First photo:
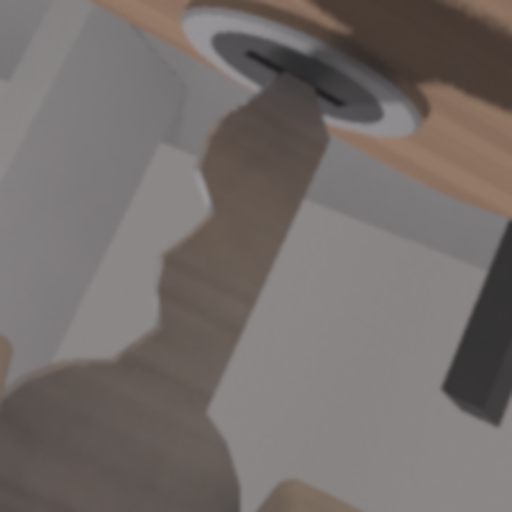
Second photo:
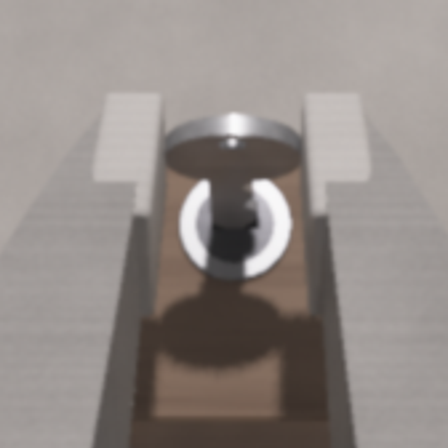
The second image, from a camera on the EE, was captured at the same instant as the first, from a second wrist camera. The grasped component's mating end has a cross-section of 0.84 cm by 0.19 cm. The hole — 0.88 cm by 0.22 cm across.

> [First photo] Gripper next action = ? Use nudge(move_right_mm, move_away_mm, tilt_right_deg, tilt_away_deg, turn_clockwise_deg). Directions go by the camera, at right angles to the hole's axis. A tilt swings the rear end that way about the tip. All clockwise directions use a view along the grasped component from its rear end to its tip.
nudge(0.0, 0.1, 0, 0, 0)
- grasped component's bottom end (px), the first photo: (295, 80)
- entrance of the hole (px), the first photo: (295, 78)
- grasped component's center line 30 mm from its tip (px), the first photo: (119, 454)
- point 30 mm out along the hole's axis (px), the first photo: (120, 452)
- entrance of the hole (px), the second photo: (235, 223)
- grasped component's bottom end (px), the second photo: (235, 223)
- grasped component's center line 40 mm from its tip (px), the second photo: (232, 137)
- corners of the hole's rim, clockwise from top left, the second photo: (210, 217), (259, 217), (259, 229), (210, 229)
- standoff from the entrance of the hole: 0.2 mm
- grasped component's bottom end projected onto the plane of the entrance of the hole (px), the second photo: (235, 223)
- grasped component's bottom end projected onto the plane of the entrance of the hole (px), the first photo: (296, 78)
